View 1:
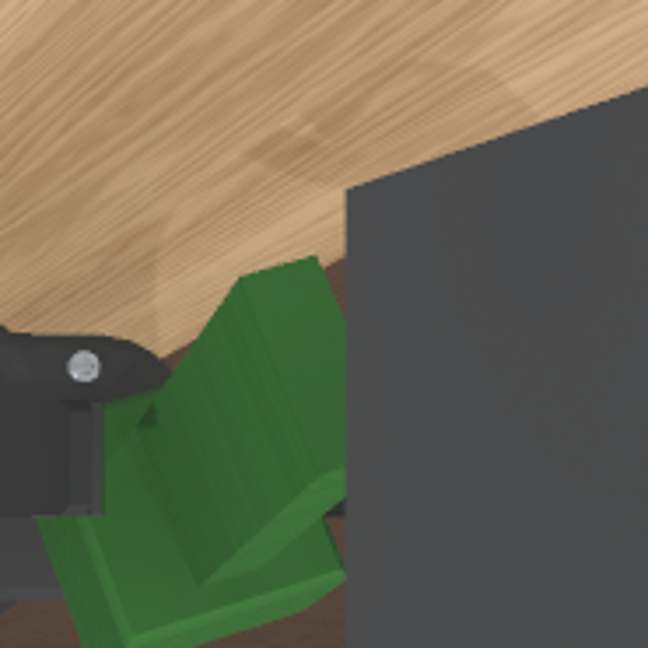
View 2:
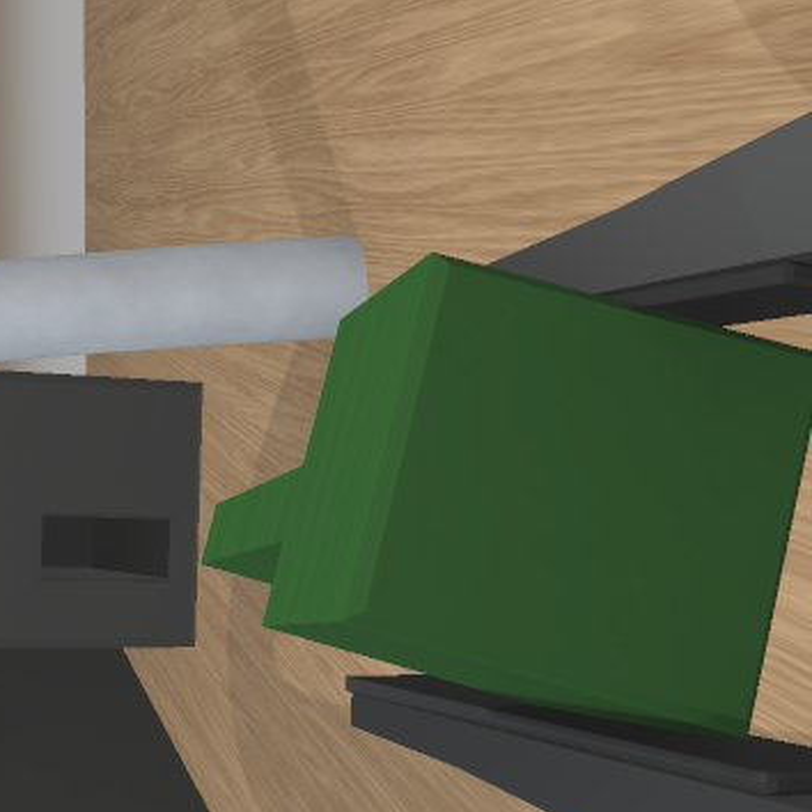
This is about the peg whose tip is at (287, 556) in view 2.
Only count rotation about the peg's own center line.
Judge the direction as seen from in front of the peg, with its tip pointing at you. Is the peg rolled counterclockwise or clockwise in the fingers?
Counterclockwise
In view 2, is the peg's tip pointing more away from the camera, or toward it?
Away
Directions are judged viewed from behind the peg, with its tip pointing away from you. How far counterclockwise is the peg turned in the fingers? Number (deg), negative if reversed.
-15
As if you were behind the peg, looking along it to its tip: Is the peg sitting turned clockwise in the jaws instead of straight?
Yes
